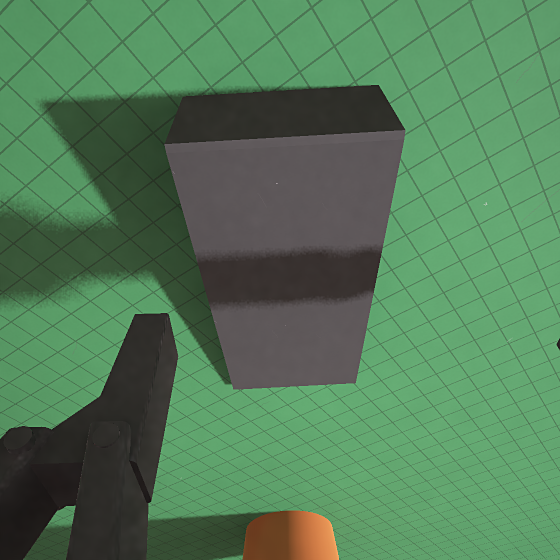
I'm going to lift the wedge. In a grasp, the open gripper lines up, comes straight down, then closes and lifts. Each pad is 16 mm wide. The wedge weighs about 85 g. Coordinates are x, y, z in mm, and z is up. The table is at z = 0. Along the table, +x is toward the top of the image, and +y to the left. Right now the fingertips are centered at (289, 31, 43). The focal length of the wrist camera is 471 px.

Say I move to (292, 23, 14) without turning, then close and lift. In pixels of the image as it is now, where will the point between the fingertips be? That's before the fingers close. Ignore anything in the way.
(383, 249)

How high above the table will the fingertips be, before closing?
14 mm

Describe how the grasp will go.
A finger hits the wedge on the way in.
